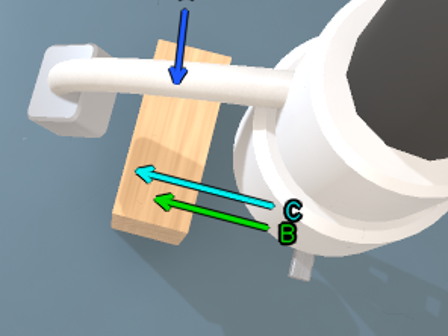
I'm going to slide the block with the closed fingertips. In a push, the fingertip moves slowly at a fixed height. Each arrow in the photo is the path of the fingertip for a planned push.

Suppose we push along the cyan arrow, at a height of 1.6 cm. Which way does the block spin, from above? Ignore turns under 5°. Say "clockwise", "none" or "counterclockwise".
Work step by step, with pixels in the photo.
The push goes from [271, 205] to [138, 171].
In the photo, it goes mostly left.
The center of mass is at [168, 146]. Projected to the push's height, it's at [167, 151].
The push's line passes below the center of mass.
Pushing left, below the center of mass, turns it clockwise.
Answer: clockwise
